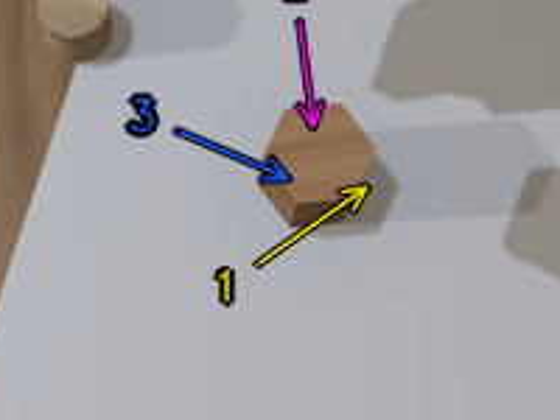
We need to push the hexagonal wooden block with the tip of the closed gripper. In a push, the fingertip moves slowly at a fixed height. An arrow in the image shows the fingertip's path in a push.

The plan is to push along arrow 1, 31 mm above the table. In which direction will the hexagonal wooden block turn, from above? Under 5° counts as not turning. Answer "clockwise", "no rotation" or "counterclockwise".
counterclockwise
